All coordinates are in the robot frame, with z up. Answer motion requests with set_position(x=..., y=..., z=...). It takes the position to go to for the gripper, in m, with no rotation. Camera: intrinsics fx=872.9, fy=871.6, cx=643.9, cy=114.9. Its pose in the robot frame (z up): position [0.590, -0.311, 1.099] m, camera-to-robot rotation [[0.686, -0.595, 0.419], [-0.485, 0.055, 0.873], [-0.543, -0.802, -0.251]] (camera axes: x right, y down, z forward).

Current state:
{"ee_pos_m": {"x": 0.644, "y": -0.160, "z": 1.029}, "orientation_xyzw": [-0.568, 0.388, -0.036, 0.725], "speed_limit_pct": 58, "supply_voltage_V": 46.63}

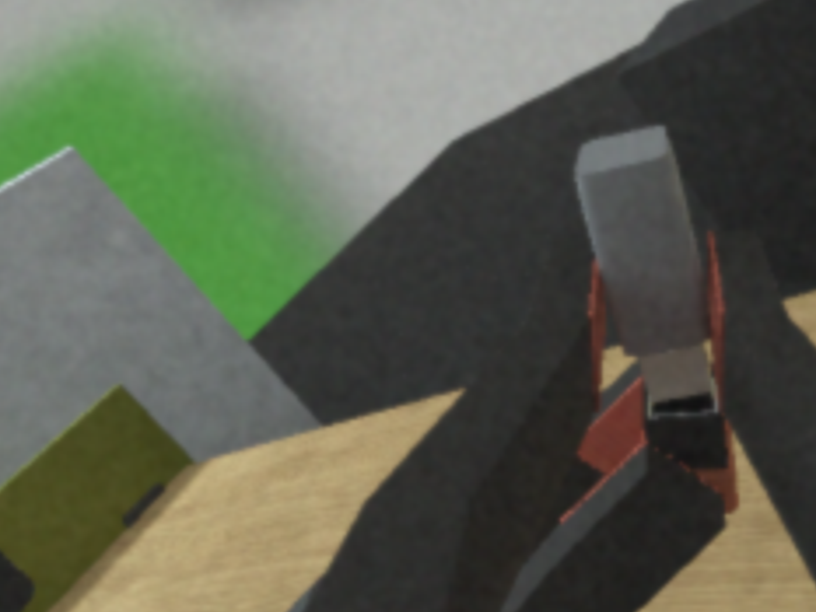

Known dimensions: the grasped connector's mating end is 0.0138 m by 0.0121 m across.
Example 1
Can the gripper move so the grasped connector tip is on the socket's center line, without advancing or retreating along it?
set_position(x=0.646, y=-0.157, z=1.029)

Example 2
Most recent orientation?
[-0.568, 0.388, -0.036, 0.725]
